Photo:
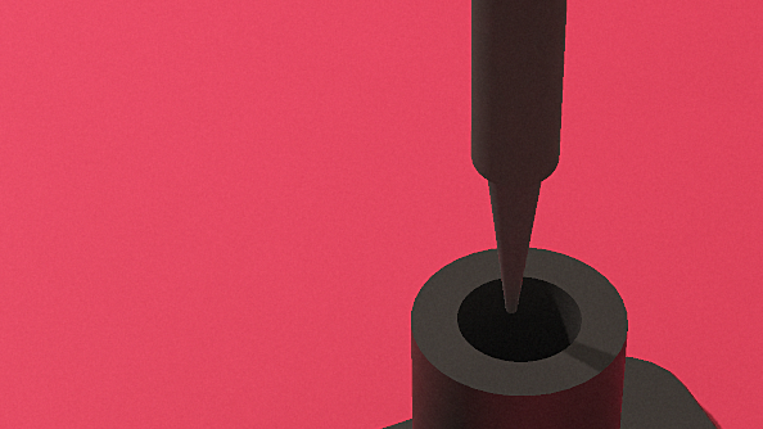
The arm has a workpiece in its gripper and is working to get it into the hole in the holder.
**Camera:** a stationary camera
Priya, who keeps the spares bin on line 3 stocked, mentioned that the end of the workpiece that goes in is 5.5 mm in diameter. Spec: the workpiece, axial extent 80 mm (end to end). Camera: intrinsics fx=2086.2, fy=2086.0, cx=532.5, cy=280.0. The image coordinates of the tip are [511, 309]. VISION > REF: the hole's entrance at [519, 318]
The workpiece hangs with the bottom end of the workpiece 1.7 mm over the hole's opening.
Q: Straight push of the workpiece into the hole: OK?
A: No. Tilt the workpiece's top 8° to the far side, pivoting on its tip. Then push it straight in.

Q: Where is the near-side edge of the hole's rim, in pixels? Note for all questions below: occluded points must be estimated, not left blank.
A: [518, 362]

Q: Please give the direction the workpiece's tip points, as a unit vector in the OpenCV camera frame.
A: [-0.02, 0.64, 0.77]

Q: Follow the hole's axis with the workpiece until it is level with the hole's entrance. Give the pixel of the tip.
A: [511, 321]

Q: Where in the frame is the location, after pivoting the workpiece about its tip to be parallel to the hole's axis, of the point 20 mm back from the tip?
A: [515, 151]

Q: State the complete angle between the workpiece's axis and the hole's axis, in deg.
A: 8°
